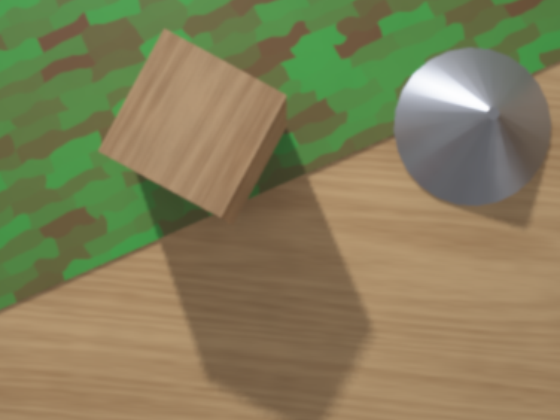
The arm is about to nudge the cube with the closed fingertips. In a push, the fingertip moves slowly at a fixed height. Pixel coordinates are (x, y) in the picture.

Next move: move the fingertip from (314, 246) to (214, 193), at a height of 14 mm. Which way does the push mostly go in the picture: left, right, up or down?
left

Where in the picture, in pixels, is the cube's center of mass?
(202, 137)

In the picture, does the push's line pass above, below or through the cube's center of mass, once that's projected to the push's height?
Below it

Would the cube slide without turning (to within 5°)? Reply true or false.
false
